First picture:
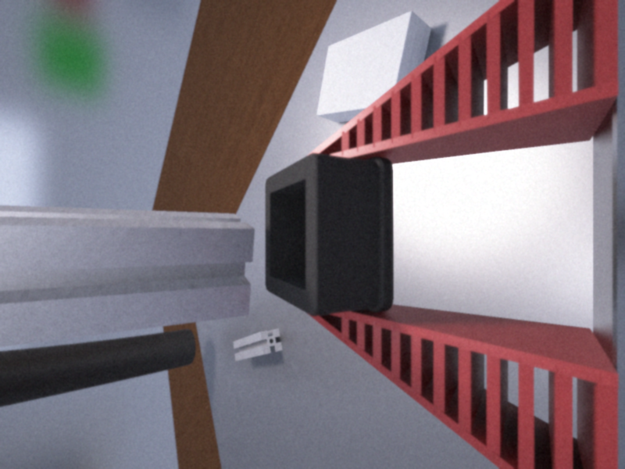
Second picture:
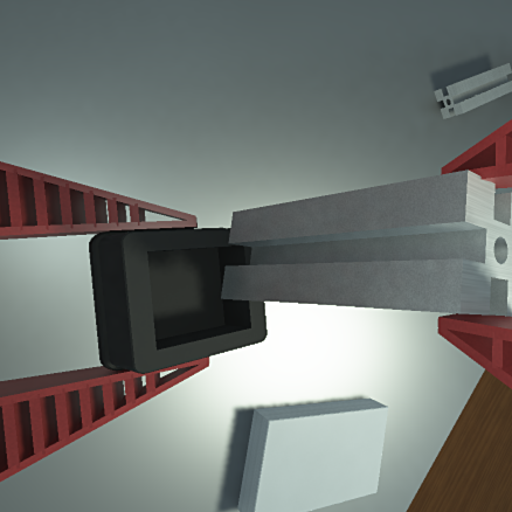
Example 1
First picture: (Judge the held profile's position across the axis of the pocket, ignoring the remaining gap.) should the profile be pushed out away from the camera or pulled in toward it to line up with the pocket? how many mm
pulled in toward the camera, 19.0 mm

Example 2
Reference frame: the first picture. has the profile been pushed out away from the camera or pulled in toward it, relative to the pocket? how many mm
pushed out away from the camera, 19.0 mm

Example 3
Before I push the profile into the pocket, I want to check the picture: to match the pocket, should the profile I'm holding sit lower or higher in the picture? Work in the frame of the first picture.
higher

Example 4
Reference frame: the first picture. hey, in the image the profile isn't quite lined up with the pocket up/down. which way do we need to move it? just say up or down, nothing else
up
